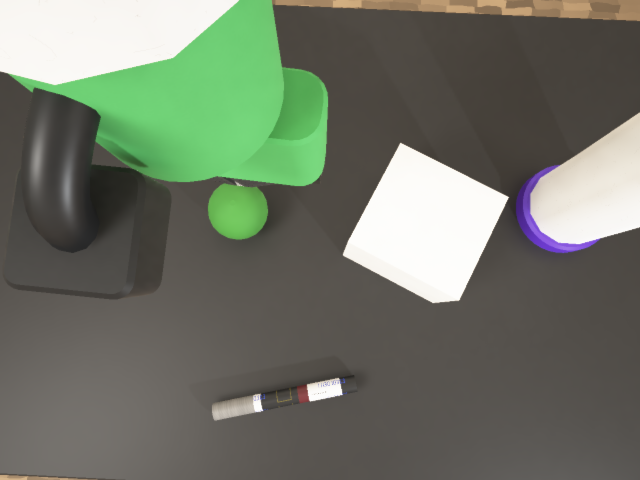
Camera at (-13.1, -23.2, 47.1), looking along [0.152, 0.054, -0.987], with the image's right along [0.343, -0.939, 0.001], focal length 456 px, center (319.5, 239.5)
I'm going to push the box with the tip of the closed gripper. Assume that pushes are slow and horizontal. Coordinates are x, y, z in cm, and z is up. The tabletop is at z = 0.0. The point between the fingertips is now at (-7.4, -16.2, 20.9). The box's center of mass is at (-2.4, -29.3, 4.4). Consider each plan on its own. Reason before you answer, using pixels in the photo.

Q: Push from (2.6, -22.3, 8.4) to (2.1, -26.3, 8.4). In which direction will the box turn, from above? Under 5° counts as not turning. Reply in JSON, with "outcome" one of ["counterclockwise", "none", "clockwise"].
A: Center of mass: (418, 228)
Path: (370, 142) to (410, 162)
Looking along the push, its line passes 4.0 cm left of the center of mass.
Pushing on the left turns it clockwise.
Answer: {"outcome": "clockwise"}

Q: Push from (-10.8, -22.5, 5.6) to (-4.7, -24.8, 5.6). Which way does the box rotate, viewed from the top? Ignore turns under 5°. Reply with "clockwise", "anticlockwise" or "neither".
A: Center of mass: (418, 228)
Path: (320, 286) to (366, 233)
Looking along the push, its line passes 3.4 cm left of the center of mass.
Pushing on the left turns it clockwise.
Answer: clockwise

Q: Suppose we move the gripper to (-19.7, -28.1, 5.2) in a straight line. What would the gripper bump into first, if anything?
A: Path of the gripper's tip: (241, 181) to (345, 403)
Height above the table: 20.9 cm to 5.2 cm
Nothing is in the way.
Answer: Nothing

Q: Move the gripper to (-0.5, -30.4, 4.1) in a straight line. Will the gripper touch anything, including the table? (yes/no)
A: Path of the gripper's tip: (241, 181) to (433, 215)
Height above the table: 20.9 cm to 4.1 cm
After 16.6 cm, a finger hits the box at (394, 212).
Answer: yes
